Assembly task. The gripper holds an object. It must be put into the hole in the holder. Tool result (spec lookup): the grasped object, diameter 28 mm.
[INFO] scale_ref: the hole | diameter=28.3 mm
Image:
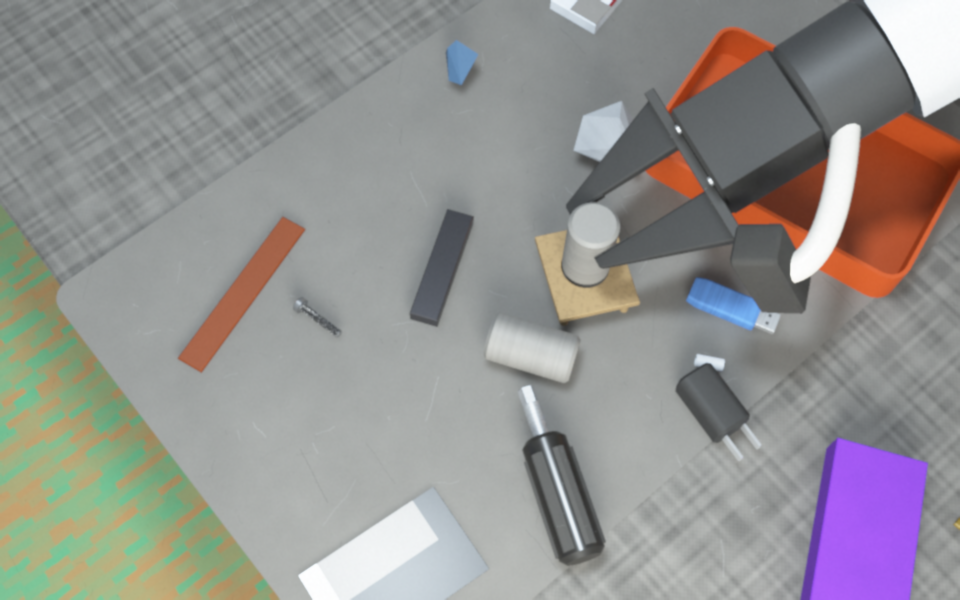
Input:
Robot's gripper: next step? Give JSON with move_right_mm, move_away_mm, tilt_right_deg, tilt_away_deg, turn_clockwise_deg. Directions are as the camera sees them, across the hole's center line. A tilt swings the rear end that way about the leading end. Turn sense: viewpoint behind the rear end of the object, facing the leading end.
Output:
{"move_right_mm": 0.0, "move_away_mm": 0.0, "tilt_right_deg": 1, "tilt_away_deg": 0, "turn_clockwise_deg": 0}
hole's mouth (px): x=585, y=265
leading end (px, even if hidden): x=585, y=264
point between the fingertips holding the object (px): x=582, y=237
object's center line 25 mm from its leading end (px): x=589, y=244
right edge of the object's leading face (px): x=605, y=268
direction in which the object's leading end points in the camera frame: [-0.01, 0.40, 0.91]
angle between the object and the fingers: 66°
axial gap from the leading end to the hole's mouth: 0.0024 m
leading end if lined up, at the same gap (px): x=585, y=264
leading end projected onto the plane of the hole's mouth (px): x=585, y=265
